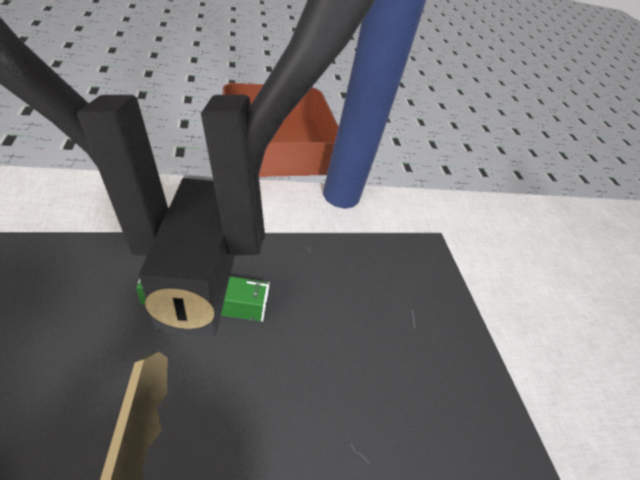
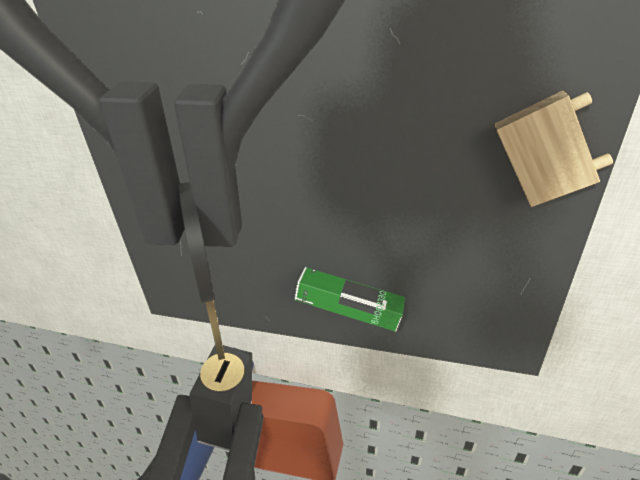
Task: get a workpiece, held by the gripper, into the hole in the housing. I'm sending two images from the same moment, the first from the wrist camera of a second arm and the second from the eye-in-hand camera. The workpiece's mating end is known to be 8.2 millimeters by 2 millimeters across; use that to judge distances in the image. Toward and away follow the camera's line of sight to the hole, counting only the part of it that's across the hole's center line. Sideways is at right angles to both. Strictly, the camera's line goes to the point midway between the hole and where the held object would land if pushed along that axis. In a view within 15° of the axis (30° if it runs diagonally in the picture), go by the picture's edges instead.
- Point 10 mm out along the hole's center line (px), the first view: x=166, y=352

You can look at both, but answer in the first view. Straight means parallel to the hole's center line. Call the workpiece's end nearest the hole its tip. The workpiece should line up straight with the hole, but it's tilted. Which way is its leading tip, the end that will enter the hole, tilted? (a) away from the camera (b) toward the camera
a

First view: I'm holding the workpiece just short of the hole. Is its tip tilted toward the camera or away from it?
Away from the camera.
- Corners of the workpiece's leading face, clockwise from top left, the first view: x=150, y=354, x=158, y=351, x=167, y=357, x=159, y=360
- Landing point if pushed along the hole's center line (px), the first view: x=176, y=305
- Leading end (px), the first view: x=158, y=356
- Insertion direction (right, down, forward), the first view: [0.01, -0.70, 0.71]

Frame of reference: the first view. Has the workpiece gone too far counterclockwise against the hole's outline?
Yes

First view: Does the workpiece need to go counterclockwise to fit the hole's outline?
No
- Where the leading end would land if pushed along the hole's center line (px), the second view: x=222, y=375

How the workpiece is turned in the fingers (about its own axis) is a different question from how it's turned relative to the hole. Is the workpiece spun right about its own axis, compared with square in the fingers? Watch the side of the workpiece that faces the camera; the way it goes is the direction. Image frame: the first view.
No
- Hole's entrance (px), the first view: x=180, y=309
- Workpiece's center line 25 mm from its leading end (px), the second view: x=209, y=299

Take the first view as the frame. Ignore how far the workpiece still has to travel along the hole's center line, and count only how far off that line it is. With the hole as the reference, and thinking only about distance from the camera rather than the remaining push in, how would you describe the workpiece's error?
Closer to the camera than the target

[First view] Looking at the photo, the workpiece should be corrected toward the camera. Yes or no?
No
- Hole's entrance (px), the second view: x=222, y=371
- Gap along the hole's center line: 11.7 mm
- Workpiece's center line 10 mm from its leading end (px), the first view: x=145, y=409
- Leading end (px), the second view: x=221, y=354
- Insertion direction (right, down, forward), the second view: [-0.12, 0.78, 0.62]

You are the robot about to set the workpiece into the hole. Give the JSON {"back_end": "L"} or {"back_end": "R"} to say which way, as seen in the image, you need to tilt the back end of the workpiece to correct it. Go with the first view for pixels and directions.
{"back_end": "L"}

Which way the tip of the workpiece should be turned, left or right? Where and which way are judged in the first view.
It should be turned to the right.
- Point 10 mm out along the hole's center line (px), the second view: x=221, y=353

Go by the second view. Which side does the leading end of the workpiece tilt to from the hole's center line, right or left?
Right
